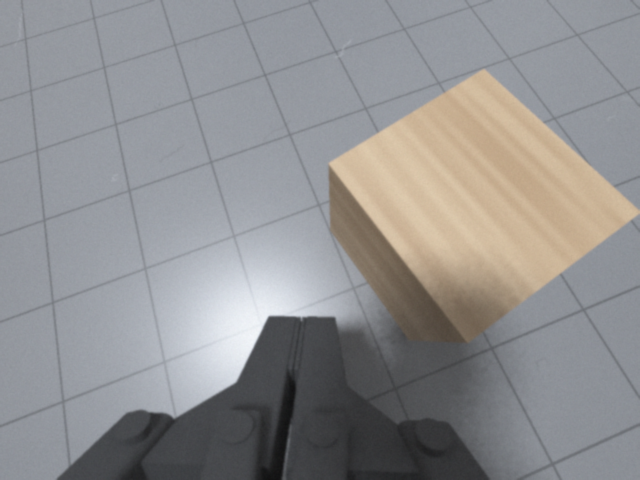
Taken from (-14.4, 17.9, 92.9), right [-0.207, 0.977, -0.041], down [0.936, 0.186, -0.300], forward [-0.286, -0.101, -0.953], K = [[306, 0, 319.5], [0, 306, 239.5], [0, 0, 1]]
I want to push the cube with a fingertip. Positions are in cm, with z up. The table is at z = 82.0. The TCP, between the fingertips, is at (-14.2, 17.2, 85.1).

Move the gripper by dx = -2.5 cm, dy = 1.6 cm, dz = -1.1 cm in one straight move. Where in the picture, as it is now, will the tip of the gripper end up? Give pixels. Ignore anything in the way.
(377, 264)

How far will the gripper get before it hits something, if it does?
About 1.8 cm

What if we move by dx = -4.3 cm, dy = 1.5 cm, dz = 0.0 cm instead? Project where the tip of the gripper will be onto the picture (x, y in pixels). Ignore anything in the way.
(388, 190)

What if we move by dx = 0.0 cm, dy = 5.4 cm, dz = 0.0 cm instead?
(536, 392)

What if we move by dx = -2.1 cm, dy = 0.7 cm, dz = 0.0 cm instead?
(344, 262)
